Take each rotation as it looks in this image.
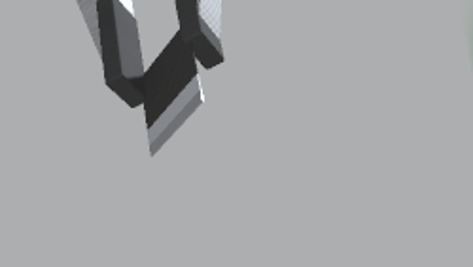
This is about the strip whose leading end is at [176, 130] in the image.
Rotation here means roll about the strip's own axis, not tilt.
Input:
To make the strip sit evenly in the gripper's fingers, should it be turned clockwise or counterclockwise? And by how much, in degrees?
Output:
clockwise, 26°

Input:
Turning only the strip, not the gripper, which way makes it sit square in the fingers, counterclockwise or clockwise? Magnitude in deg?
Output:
clockwise, 26°
